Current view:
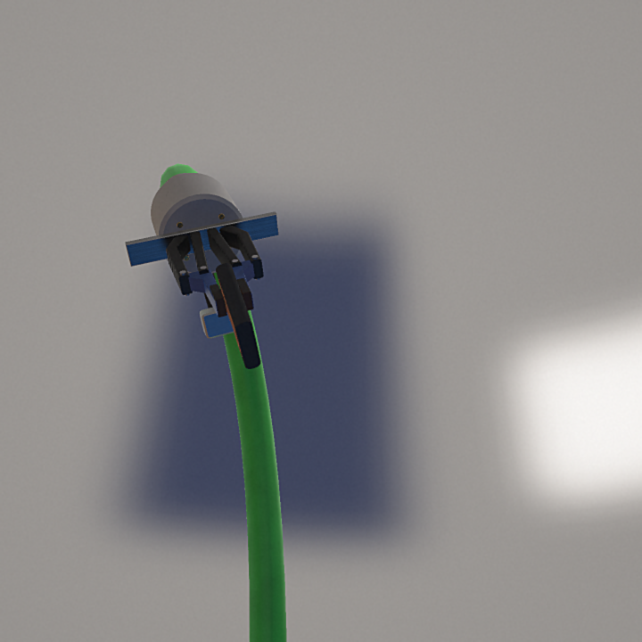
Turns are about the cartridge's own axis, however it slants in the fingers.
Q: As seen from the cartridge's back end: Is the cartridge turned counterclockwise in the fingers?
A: no
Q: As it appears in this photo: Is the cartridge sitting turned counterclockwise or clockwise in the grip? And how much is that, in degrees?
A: counterclockwise, 6 degrees
